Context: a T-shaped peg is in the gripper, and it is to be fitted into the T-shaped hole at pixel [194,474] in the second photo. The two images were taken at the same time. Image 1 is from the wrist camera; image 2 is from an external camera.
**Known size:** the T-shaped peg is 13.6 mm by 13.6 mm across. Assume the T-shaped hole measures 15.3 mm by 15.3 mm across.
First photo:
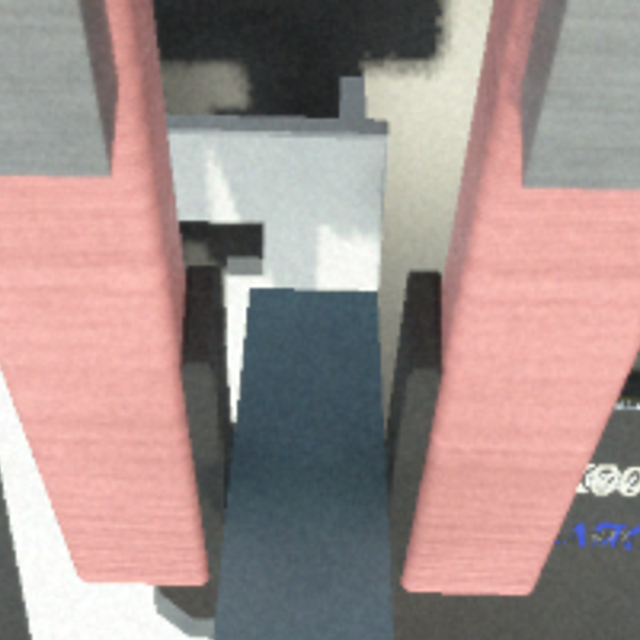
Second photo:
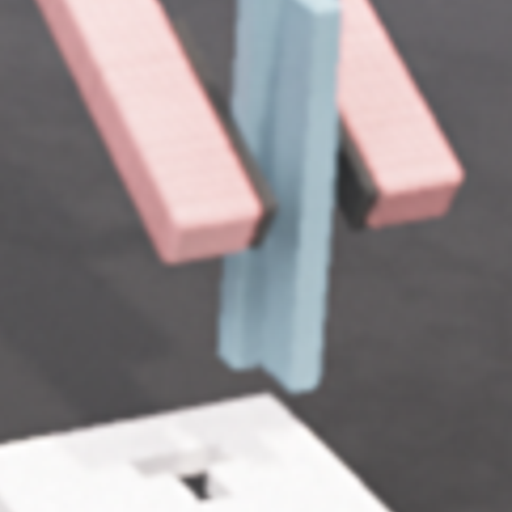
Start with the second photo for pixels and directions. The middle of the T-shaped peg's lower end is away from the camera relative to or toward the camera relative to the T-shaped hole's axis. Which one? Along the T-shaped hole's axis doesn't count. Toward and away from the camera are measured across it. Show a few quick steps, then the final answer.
The second photo: tip at (281, 371), T-shaped hole at (194, 474)
The first photo: tip at (311, 345), T-shaped hole at (199, 286)
Let g be the gap along the axis, d the offset away from the second photo's camera, and s the offset to the right in the second photo
s ≈ 11.6 mm
In the second photo it looks 15.7 mm out along the axis: 0.86 g + 0.51 d - 0.01 s = 15.7
In the first photo it looks 3.5 mm out along the axis: 0.45 g - 0.85 d + 0.27 s = 3.5
Solving: g = 14.2 mm, d = 7.1 mm
Answer: away
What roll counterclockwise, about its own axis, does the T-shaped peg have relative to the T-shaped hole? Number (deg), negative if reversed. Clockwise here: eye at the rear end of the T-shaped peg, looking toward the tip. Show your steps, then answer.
Across its tip, its midline runs from (244, 378) to (318, 364)
Matched to the T-shaped hole, that would run from (244, 378) to (318, 364)
So it's rolled about 0°
Answer: 0
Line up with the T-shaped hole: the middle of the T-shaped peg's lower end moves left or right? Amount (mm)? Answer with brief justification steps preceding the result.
Tip at (281, 371), T-shaped hole at (194, 474)
Gap along the axis ≈ 14.2 mm
Pushed straight in, it lands at (275, 455)
Its miss has a component of 79.5 px right
Scale that way ≈ 6.84 px/mm
Offset = 79.5 / 6.84 = 11.6 mm
Answer: left, 11.6 mm
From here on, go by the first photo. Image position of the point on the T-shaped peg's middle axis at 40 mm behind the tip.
(305, 572)
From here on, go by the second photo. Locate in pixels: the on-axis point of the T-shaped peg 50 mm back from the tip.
(303, 54)
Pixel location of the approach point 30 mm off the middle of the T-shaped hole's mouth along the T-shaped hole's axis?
(204, 292)
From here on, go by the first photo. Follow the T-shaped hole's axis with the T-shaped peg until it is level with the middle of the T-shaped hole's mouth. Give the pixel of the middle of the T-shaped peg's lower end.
(313, 284)
